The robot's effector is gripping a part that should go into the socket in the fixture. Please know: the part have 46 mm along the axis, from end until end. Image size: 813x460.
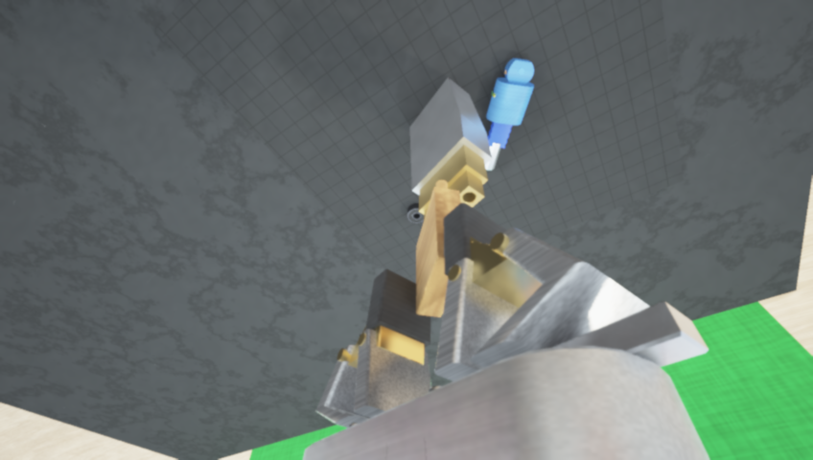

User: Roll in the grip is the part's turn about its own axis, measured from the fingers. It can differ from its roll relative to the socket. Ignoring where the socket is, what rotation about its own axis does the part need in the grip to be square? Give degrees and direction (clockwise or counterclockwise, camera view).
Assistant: 25.7° clockwise
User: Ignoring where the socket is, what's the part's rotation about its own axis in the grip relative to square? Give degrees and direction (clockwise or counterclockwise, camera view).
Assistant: 25.7° counterclockwise
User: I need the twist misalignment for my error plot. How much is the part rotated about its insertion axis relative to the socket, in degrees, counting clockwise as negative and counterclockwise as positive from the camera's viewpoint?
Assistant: 25.7°
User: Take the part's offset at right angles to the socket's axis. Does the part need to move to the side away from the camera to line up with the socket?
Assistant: Yes
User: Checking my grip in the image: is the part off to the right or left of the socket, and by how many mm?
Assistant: Left, 7.6 mm
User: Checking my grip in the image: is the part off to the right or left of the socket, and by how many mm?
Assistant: Left, 7.6 mm
